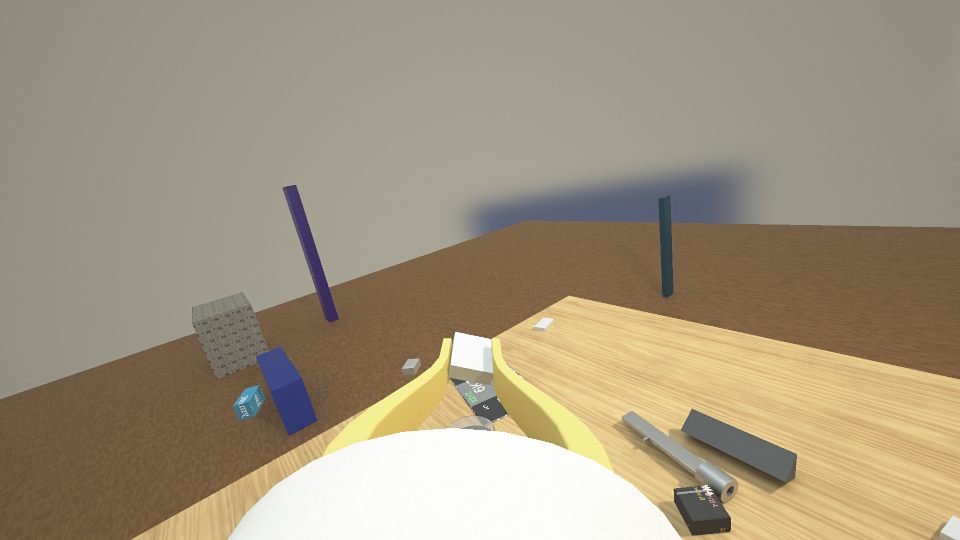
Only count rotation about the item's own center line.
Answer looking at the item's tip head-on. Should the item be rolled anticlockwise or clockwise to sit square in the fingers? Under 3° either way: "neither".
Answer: Clockwise

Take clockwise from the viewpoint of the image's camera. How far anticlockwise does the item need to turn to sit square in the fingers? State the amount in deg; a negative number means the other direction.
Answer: +12.7
